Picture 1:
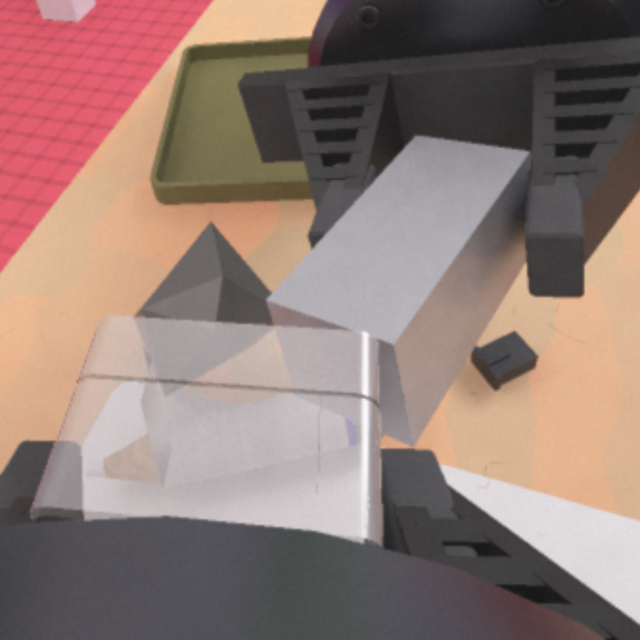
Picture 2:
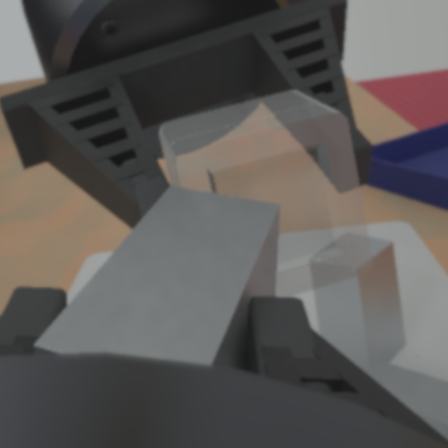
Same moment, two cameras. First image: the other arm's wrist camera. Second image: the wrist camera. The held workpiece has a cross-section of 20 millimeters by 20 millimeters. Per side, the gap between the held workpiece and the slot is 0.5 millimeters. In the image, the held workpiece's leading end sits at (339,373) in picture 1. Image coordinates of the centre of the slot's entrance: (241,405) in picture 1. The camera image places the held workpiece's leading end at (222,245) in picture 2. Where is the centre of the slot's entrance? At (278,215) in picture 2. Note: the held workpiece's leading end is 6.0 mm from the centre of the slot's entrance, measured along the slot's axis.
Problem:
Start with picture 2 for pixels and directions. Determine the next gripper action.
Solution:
Tilt the held workpiece's back end 29° right and 5° up in the image, pivoting on its tip. Roll it 14° counterclockwise, as seen from its back end. Move the held workpiece 12.5 mm right and 2.6 mm up in the image. Then guide it straight in.

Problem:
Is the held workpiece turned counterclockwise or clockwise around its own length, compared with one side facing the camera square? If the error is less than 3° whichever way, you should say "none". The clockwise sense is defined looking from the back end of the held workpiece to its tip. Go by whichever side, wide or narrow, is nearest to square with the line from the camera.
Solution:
counterclockwise
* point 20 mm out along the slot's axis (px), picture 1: (258,292)
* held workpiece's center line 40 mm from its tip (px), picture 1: (462,208)
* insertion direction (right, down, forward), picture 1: [-0.11, 0.64, -0.76]
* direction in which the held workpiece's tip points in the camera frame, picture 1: [-0.59, 0.54, -0.59]
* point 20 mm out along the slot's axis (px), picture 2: (319,262)
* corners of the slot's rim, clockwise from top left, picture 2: (215,178), (319,149), (338,250), (237,279)
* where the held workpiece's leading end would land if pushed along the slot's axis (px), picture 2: (214,231)
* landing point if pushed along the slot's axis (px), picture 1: (338,411)
